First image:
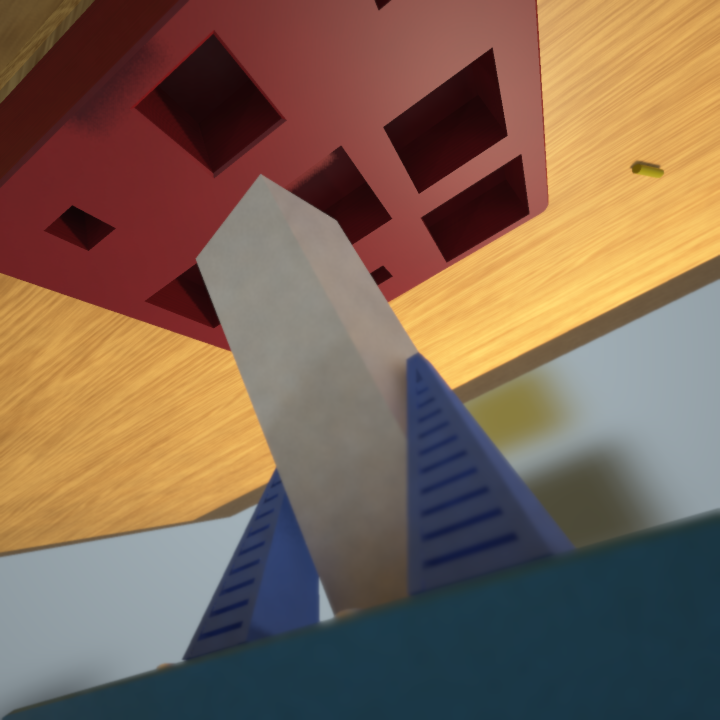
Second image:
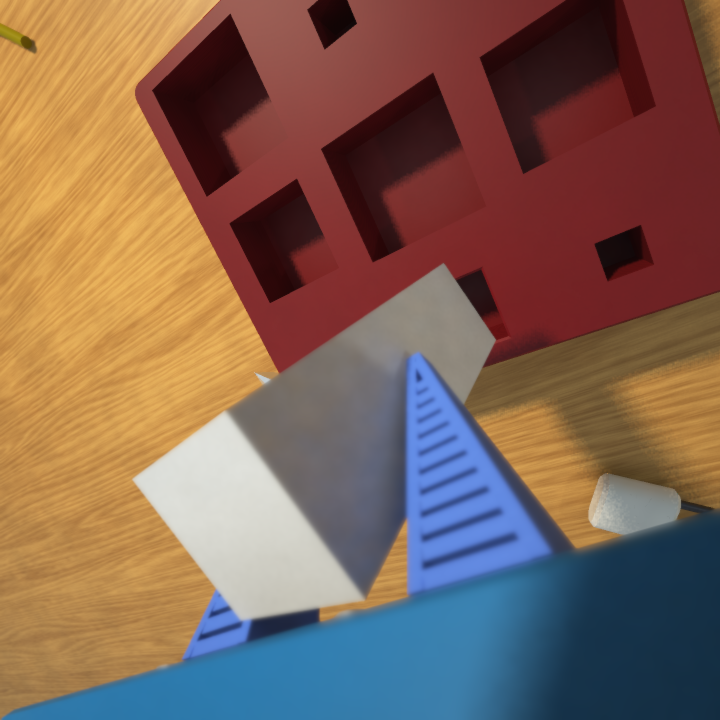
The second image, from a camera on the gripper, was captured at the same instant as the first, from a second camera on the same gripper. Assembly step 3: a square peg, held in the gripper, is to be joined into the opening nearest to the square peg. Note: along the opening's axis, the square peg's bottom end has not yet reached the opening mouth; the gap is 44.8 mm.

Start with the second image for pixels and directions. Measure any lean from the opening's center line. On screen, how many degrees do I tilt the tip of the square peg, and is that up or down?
3°, down
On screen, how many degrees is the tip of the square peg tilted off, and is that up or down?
3°, up
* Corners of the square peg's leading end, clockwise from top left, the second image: (376, 311), (443, 262), (496, 340), (423, 378)
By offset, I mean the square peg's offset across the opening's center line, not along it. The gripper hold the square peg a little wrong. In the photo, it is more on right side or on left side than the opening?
Left side
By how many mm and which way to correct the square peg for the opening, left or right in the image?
4.2 mm right
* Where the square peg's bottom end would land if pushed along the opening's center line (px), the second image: (452, 298)
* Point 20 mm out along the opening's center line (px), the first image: (228, 159)
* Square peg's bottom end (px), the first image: (269, 238)
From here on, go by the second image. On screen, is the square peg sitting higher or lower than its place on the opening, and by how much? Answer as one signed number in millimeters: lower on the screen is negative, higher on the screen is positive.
+8.1 mm
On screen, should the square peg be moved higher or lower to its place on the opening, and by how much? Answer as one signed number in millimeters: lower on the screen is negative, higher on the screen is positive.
-8.1 mm
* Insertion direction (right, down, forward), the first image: [-0.34, -0.86, 0.38]
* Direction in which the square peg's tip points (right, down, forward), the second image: [0.43, -0.37, 0.82]
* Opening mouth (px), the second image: (460, 317)
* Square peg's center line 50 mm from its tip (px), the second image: (371, 388)
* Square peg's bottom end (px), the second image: (433, 324)
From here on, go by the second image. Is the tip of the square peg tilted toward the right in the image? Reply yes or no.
yes
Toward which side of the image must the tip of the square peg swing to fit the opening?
Left
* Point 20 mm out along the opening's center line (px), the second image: (453, 329)
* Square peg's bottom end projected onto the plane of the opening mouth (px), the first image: (234, 135)
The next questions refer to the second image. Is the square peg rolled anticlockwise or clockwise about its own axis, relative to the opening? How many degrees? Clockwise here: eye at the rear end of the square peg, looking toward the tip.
Anticlockwise, 11°
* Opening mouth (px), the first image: (213, 115)
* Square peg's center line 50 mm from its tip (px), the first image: (342, 382)
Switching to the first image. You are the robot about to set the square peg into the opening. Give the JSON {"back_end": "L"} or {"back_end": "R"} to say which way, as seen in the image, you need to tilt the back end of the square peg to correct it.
{"back_end": "L"}
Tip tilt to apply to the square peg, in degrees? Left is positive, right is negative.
-6°
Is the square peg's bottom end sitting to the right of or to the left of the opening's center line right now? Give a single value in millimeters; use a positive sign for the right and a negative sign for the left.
4.1
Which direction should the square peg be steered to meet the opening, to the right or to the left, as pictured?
It should be steered to the left.
